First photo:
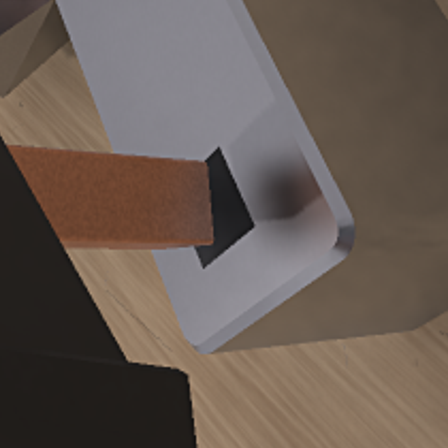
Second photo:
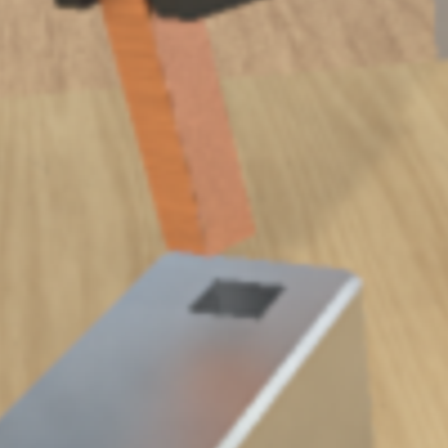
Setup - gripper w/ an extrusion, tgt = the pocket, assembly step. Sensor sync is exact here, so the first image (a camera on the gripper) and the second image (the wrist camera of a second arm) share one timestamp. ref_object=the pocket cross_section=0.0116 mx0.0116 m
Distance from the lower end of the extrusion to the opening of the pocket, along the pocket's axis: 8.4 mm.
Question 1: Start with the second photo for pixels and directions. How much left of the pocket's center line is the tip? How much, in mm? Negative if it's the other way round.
2.8

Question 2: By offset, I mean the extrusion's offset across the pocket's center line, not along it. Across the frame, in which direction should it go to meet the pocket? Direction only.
right

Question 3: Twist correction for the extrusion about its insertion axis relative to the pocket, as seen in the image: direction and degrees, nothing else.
counterclockwise 23°

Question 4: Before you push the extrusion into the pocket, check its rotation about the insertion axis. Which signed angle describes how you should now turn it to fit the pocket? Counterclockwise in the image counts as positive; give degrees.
+23°

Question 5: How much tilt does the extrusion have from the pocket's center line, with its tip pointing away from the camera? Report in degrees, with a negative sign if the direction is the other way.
-4

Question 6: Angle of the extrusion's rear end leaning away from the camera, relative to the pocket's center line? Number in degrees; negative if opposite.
4

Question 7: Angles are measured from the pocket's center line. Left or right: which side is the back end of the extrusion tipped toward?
Left

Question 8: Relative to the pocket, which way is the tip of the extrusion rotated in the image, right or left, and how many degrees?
Right, 7 degrees

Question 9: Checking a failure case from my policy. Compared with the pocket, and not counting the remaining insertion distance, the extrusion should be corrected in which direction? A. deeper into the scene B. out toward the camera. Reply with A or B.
B

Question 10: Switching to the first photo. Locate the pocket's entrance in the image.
(211, 208)

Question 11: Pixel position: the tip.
(179, 206)

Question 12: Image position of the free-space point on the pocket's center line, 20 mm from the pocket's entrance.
(82, 212)

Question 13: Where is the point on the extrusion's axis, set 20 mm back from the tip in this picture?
(52, 199)

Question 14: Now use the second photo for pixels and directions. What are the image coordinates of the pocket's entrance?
(237, 298)

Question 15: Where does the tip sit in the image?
(211, 240)

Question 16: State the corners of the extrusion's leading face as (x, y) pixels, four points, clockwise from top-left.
(164, 248), (212, 223), (258, 232), (209, 257)

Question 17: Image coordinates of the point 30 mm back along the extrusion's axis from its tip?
(159, 41)

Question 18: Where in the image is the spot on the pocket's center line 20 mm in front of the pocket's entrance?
(222, 173)

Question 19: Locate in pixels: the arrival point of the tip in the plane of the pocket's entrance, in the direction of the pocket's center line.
(217, 291)

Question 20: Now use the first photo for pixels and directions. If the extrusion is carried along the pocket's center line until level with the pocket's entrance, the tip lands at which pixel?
(232, 204)

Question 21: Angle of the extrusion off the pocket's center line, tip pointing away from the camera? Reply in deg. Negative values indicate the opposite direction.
7
